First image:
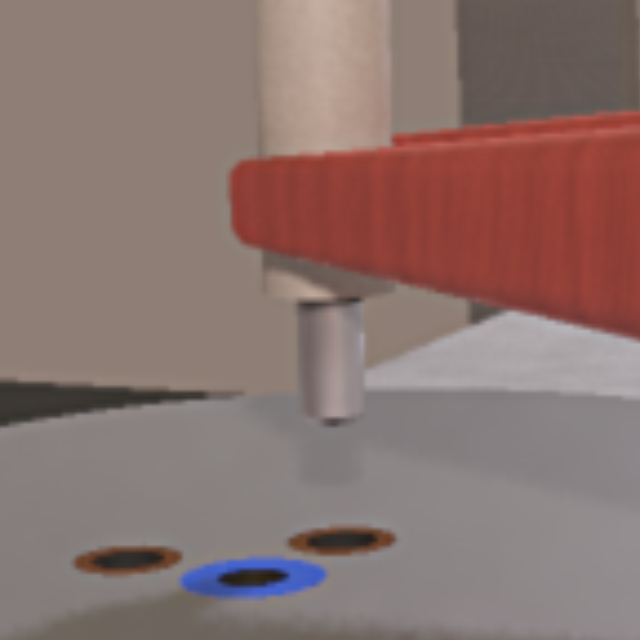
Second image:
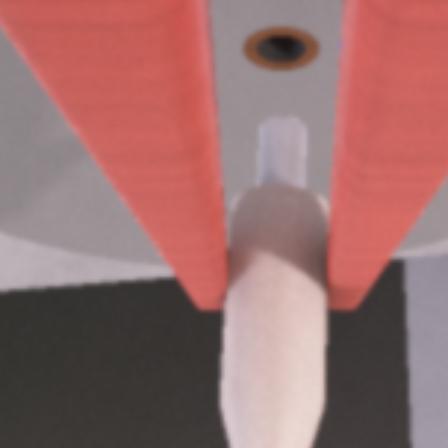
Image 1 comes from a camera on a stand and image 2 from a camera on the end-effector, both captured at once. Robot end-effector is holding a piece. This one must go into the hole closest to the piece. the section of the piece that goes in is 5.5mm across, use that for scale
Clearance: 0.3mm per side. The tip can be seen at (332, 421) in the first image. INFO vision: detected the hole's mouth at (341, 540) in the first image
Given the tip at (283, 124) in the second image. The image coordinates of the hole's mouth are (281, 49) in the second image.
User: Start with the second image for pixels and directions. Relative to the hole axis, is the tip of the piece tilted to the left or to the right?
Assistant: right
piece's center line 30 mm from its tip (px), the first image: (322, 61)
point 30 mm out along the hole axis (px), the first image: (323, 186)
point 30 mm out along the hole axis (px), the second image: (281, 277)
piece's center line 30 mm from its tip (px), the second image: (273, 363)
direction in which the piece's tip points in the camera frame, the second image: [0.03, -0.93, 0.38]
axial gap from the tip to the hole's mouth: 0.0102 m
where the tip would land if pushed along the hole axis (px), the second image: (283, 49)
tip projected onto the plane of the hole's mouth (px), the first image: (338, 541)
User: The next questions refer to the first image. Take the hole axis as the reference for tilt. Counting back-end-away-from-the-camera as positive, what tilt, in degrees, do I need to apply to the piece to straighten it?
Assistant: -2 degrees
